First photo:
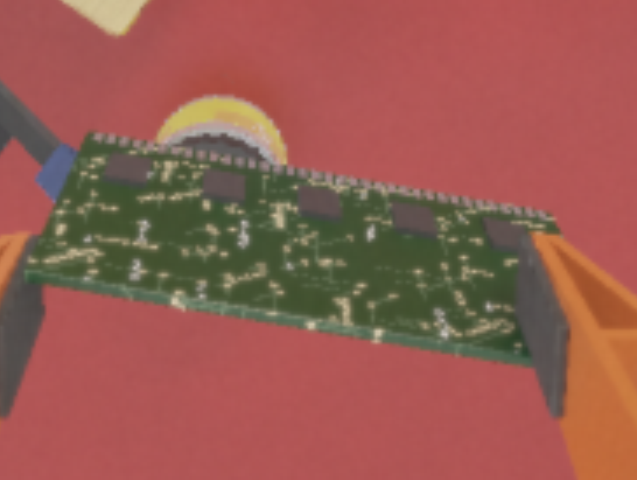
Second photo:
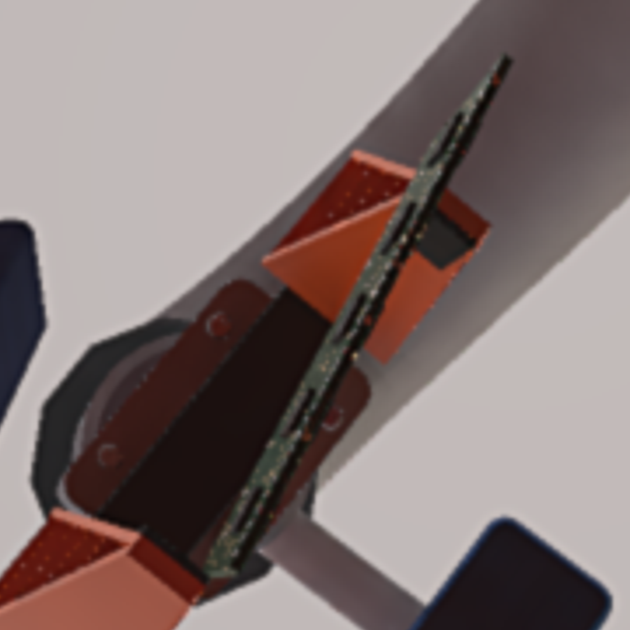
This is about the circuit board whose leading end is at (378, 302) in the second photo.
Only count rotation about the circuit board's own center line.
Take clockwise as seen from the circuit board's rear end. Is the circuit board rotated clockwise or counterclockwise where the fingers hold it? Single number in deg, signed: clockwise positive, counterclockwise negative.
11
